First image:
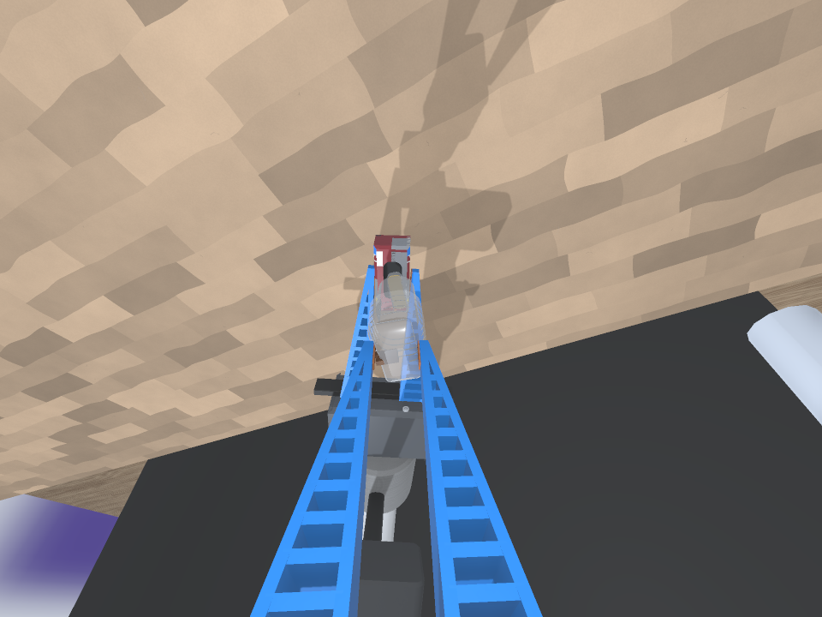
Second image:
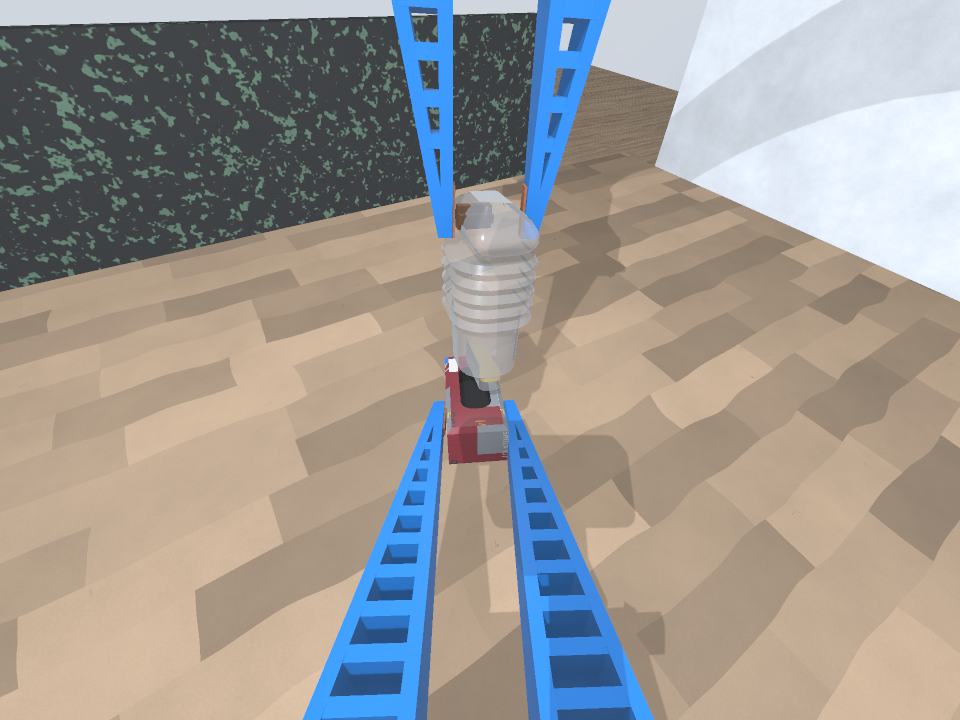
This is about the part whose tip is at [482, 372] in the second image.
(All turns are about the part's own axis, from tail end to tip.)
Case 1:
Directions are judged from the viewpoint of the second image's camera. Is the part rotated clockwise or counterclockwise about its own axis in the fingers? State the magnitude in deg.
Counterclockwise, 12°

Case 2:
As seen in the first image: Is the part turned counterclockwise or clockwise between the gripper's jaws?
Counterclockwise

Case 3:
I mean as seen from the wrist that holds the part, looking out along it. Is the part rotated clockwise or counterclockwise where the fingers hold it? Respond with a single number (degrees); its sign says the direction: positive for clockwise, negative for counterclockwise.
-12
